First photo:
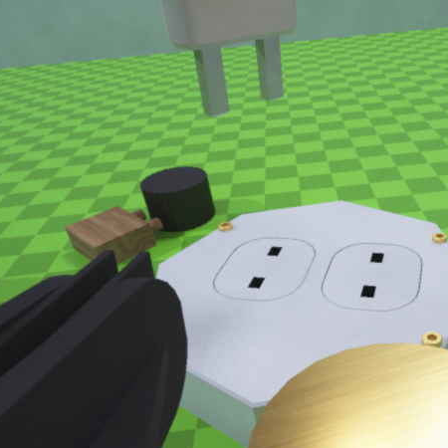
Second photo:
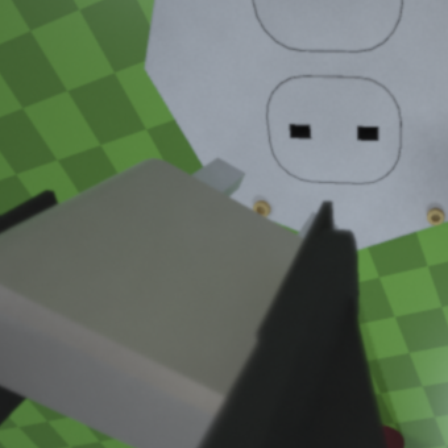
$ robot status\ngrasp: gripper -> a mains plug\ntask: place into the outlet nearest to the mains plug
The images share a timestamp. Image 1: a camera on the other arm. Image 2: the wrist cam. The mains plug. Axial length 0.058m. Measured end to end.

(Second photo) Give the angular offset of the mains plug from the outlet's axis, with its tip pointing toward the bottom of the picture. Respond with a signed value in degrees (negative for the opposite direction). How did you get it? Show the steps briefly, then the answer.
Tip at (276, 199)
50 mm back along its center line: (140, 351)
If it were straight, that would be at (152, 364)
The difference has a component of 12.7 px toward the top of the picture
At about 6.65 px/mm, that's 12.7 / 6.65 = 1.9 mm
Its tail end leans asin(1.9 / 50) = 2° that way, so its tip points toward the bottom of the picture
Answer: 2

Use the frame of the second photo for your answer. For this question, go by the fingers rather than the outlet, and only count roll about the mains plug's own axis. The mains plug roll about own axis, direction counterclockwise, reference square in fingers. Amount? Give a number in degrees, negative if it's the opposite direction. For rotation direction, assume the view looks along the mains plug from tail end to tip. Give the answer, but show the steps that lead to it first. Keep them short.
Across its tip, its midline runs from (215, 164) to (335, 232)
Square in the fingers, that would run from (212, 196) to (342, 202)
So it's rolled about 30° clockwise
Answer: -30

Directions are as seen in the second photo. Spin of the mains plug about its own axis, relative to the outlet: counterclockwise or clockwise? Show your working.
Across its tip, its midline runs from (215, 164) to (335, 232)
Matched to the outlet, that would run from (212, 196) to (342, 202)
So it's rolled about 30° clockwise
Answer: Clockwise

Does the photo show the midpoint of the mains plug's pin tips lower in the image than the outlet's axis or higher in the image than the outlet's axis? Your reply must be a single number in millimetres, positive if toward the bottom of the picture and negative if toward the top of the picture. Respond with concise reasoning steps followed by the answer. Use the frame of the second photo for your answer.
Tip at (276, 199), outlet at (333, 132)
Gap along the axis ≈ 59.4 mm
Pushed straight in, it lands at (332, 124)
Its miss has a component of 8.0 px toward the top of the picture
Scale that way ≈ 3.11 px/mm
Offset = 8.0 / 3.11 = 2.6 mm
Answer: -2.6

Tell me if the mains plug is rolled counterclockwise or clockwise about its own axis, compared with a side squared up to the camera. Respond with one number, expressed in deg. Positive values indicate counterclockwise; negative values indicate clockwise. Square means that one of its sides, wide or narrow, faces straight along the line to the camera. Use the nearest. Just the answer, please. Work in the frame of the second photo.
13
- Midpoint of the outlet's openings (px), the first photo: (266, 266)
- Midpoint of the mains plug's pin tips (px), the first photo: (246, 106)
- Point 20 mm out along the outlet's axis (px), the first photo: (257, 219)
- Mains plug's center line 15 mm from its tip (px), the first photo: (239, 52)
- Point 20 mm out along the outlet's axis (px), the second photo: (319, 152)
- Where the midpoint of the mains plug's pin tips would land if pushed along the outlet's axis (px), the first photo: (272, 266)

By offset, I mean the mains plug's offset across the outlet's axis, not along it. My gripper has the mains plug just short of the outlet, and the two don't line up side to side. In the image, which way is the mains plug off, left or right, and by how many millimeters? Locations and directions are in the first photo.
Right, 2.4 mm

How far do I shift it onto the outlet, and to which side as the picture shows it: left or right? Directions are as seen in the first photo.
2.4 mm to the left
